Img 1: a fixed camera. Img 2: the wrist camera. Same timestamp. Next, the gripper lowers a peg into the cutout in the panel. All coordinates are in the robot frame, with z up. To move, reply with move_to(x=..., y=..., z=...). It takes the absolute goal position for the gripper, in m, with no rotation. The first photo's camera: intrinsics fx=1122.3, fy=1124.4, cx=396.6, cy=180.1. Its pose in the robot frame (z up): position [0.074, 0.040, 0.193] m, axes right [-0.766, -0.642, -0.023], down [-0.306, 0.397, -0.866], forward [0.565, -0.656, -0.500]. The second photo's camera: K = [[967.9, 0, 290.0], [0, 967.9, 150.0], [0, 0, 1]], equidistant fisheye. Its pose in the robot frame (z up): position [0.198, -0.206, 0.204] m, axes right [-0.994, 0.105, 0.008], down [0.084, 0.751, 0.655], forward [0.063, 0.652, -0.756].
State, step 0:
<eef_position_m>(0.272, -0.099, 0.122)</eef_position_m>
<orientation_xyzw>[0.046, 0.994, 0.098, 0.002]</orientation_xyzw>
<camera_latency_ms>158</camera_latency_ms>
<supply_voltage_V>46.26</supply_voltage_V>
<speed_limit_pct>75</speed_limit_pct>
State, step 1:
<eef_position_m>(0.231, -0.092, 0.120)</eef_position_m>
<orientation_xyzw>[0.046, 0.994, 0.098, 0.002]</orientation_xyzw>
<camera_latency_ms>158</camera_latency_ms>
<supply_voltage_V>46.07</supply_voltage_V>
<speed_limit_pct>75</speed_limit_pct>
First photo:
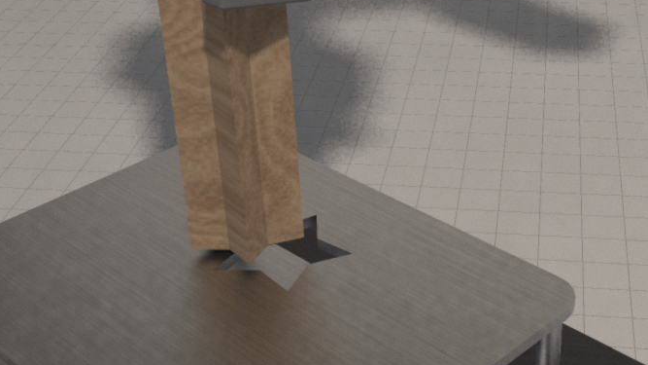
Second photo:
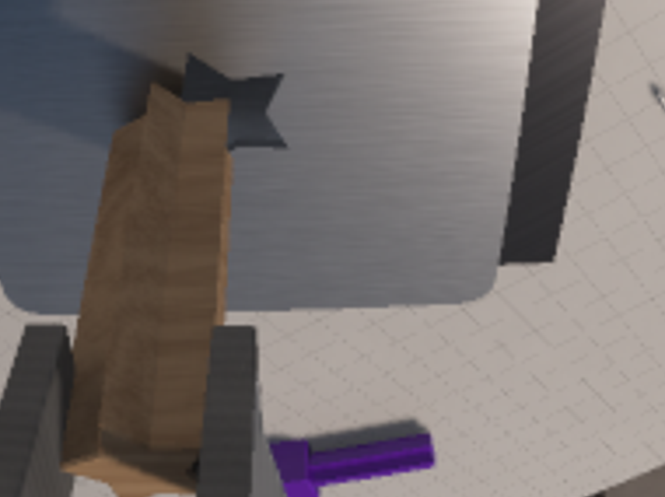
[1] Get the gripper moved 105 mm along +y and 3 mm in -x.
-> move_to(x=0.228, y=0.013, z=0.120)

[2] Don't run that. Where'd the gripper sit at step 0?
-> (0.272, -0.099, 0.122)
